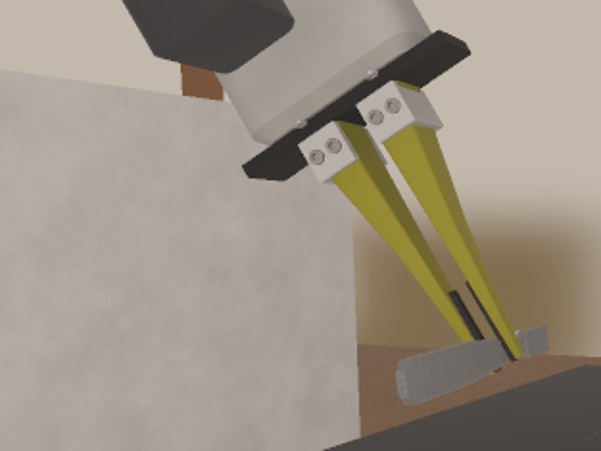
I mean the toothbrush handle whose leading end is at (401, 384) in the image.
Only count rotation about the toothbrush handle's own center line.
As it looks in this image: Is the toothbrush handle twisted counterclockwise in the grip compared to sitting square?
No
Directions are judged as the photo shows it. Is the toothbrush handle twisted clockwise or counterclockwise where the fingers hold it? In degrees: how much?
Clockwise, 24°
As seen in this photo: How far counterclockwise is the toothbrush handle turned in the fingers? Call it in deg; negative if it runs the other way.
-24
